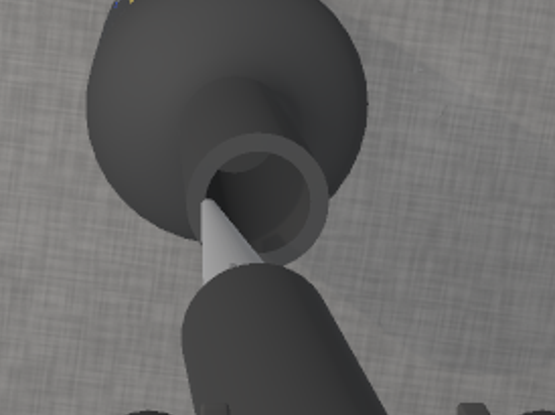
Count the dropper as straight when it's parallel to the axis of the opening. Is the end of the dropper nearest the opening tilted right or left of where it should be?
left
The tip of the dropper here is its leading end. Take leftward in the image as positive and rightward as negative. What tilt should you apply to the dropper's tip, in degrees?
-3°
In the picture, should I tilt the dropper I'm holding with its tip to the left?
No
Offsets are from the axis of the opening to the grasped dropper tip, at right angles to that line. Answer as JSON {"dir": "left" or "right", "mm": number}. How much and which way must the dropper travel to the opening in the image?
{"dir": "right", "mm": 7.6}
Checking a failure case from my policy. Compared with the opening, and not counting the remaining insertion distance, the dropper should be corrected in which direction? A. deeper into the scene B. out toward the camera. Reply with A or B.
A
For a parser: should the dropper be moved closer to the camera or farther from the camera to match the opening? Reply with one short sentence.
It should be moved farther from the camera.
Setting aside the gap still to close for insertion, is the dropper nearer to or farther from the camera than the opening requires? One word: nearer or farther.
nearer
